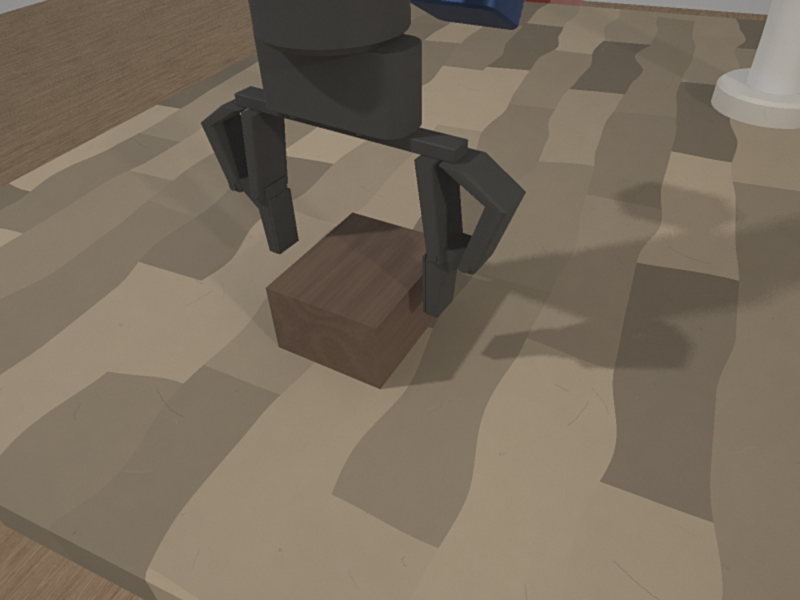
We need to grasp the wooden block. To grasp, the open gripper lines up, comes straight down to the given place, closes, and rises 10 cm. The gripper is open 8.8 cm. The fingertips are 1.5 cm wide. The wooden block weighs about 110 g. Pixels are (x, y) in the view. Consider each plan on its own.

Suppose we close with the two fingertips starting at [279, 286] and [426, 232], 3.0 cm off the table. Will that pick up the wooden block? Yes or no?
No

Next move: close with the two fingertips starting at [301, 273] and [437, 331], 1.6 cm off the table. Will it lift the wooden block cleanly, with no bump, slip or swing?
Yes.

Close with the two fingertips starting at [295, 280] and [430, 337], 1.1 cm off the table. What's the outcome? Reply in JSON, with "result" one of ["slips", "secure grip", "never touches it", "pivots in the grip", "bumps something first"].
{"result": "secure grip"}
